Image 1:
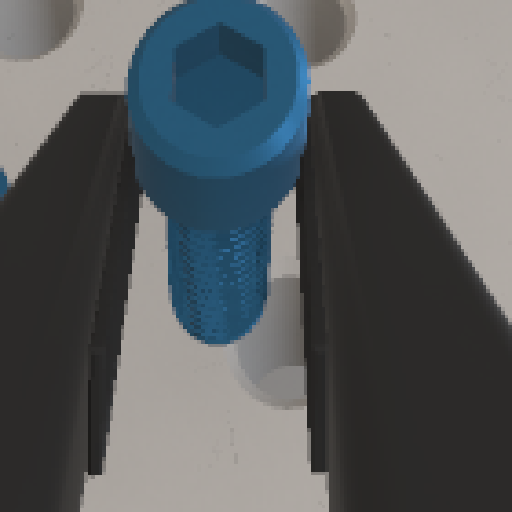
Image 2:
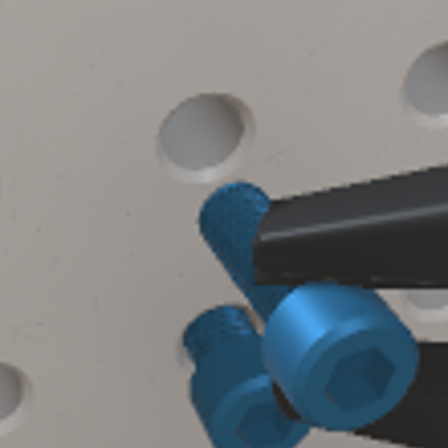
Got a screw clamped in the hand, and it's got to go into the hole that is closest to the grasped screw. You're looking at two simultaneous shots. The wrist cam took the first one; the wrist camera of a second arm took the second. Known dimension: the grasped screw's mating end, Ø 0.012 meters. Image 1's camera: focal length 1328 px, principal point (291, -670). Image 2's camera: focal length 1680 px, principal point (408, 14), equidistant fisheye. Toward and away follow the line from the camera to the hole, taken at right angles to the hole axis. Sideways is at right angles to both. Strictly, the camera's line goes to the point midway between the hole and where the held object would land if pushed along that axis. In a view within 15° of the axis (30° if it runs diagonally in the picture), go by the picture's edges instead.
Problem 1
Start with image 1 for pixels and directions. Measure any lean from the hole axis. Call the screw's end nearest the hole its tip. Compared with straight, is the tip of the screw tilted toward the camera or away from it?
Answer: The tip is tilted 3.2° away from the camera.
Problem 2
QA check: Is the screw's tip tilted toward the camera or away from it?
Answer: The tip is tilted 3.2° away from the camera.
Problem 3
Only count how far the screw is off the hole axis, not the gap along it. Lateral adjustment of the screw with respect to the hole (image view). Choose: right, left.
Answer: Right
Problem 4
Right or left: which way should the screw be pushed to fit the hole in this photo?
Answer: It should be pushed to the right.
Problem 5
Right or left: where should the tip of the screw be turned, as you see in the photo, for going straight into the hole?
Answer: right
